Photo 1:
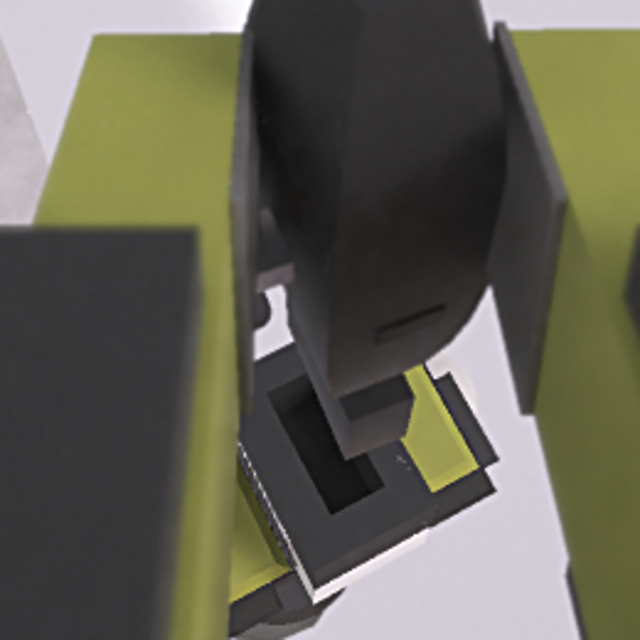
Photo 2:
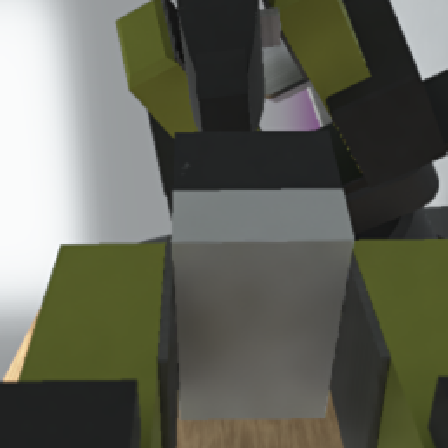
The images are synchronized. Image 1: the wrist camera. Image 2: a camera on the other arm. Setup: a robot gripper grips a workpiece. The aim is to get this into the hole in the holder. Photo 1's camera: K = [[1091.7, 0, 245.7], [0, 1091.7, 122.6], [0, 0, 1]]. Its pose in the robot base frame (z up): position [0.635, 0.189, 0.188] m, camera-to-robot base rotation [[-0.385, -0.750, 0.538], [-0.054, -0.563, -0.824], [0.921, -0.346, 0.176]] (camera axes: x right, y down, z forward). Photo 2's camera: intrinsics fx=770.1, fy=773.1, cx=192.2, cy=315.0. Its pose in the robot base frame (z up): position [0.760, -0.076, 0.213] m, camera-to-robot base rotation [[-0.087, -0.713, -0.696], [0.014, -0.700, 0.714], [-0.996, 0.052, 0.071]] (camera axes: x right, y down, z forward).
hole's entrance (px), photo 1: (323, 438)
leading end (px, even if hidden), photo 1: (344, 381)
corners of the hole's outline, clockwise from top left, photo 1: (265, 393), (317, 367), (385, 486), (330, 515)
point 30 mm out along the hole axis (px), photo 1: (327, 365)
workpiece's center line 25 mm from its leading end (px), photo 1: (350, 303)
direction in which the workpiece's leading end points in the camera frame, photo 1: [0.04, 0.57, 0.82]
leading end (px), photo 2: (228, 147)
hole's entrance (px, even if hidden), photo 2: (247, 227)
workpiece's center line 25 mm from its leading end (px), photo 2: (224, 79)
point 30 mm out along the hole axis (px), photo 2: (239, 125)
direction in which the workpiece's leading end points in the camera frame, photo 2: [0.00, 0.70, -0.72]
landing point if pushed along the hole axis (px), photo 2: (233, 232)
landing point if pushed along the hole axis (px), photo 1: (339, 438)
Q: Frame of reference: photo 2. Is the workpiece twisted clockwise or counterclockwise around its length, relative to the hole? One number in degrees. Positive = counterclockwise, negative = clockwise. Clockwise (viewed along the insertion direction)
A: -6.1
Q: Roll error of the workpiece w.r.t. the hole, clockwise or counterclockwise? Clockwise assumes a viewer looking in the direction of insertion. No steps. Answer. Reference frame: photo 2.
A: clockwise
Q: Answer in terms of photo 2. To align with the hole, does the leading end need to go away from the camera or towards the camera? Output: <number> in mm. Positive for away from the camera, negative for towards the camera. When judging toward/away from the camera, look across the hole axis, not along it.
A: -0.9
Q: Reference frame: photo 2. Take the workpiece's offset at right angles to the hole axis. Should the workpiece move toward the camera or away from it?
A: toward
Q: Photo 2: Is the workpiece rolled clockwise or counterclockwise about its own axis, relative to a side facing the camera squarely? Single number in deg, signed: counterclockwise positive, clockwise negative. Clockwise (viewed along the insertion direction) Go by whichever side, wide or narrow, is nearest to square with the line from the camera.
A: -2.2
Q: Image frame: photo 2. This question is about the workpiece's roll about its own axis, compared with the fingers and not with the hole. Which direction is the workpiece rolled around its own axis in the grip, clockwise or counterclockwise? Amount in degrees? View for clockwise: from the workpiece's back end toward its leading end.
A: counterclockwise, 21.7°
